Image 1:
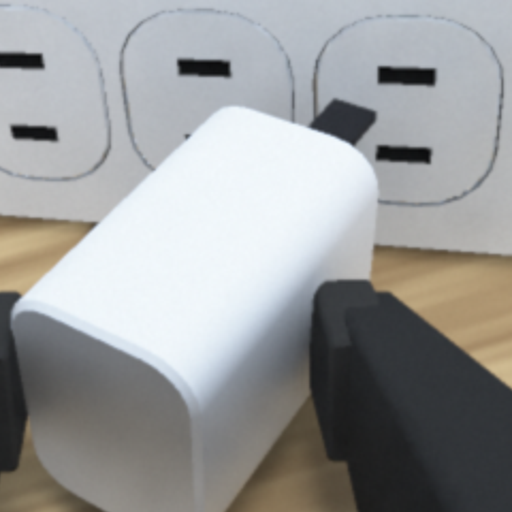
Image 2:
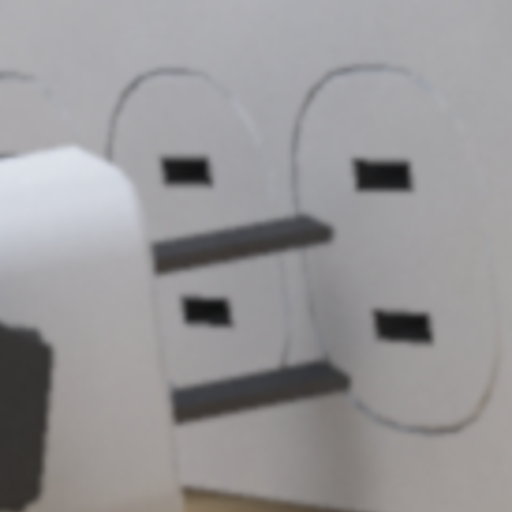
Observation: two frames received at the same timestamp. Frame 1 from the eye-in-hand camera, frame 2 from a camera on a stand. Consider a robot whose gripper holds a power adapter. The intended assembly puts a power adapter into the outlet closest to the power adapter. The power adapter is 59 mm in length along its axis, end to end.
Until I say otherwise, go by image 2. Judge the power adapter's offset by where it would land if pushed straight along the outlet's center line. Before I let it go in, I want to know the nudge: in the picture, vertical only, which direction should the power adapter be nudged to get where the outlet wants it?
Up
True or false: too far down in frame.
True
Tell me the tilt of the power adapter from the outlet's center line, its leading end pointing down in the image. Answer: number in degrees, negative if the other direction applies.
+4.0
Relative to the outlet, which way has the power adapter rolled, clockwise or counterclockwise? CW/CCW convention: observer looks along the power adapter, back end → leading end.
Clockwise
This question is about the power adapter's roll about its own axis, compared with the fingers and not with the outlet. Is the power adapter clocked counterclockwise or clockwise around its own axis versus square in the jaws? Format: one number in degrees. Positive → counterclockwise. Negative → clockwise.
+1.0
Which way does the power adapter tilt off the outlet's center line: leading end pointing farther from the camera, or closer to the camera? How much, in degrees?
Closer, 19.5 deg
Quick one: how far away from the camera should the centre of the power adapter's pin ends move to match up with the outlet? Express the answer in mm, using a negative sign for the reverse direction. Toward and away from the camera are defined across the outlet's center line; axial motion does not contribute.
-7.4
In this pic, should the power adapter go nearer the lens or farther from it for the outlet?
Nearer
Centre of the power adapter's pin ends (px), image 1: (353, 145)
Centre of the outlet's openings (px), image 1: (405, 116)
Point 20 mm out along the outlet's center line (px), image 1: (392, 207)
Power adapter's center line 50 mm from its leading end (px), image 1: (150, 380)
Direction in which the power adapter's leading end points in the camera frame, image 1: [0.56, -0.56, 0.61]
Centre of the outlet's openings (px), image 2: (392, 251)
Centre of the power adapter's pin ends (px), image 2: (331, 300)
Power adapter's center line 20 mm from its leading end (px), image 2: (105, 345)
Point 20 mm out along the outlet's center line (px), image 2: (201, 302)
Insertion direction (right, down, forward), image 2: [0.80, -0.23, 0.55]
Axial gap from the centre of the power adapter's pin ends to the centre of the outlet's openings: 1.8 mm
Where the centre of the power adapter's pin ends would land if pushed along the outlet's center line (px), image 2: (348, 296)
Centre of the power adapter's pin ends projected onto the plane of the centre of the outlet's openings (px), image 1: (354, 138)
